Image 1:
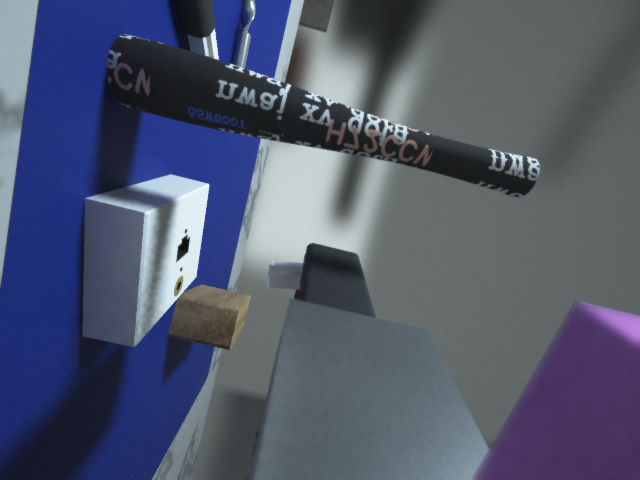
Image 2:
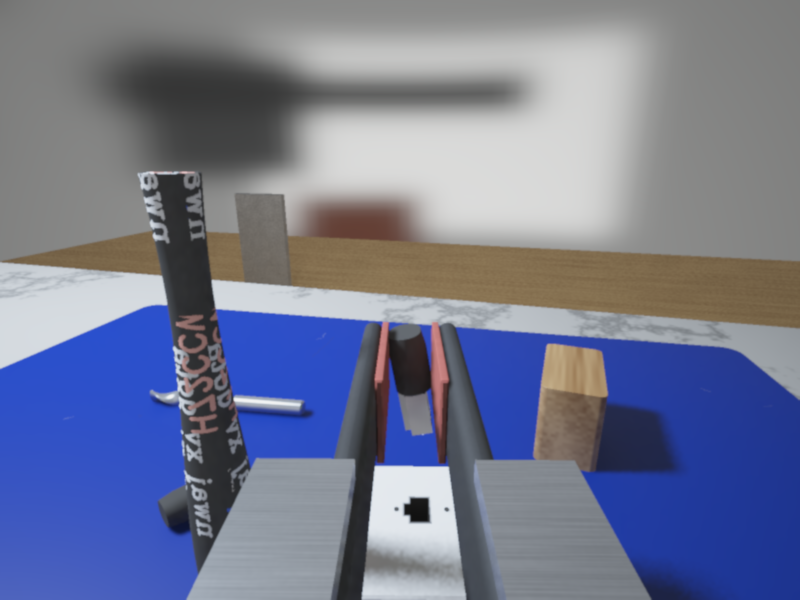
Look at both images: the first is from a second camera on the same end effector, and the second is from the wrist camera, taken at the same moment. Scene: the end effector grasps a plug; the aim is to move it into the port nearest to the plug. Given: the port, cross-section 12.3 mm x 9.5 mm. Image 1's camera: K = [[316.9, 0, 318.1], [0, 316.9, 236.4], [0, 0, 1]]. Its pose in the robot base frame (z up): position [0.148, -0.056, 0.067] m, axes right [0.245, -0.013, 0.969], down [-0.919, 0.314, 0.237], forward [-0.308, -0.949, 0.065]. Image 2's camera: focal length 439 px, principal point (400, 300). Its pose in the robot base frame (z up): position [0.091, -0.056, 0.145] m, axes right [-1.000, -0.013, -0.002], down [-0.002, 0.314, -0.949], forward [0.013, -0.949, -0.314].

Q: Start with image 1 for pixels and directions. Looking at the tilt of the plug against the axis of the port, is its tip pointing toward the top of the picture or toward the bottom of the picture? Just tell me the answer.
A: Down

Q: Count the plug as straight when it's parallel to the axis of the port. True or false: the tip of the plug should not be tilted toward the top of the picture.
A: False

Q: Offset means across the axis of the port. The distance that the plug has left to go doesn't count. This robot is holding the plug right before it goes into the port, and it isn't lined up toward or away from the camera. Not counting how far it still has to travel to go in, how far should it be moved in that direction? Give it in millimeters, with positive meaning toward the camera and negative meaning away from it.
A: -3.9 mm

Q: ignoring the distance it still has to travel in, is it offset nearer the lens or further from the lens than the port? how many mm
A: nearer the lens, 3.9 mm

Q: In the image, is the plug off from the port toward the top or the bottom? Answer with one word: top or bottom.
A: bottom

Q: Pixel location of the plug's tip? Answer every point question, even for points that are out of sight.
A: (270, 274)

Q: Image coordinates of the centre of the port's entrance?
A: (183, 249)

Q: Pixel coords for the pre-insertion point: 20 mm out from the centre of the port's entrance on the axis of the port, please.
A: (228, 259)

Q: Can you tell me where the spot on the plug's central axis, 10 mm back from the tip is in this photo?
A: (293, 276)

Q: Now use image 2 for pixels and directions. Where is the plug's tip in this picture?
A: (421, 424)

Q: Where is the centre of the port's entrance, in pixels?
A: (419, 509)

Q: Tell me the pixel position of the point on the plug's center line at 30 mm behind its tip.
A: (406, 343)

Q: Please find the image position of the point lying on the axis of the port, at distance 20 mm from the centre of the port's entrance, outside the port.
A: (420, 464)

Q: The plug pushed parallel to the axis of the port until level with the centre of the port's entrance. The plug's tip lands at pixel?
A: (420, 519)

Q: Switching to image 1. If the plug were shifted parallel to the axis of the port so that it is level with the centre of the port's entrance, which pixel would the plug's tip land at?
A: (178, 253)

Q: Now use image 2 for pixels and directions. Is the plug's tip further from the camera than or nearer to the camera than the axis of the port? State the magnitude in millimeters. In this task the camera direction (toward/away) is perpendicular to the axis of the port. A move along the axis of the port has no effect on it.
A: Nearer, 4.5 mm

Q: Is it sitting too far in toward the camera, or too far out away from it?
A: Too far in toward the camera
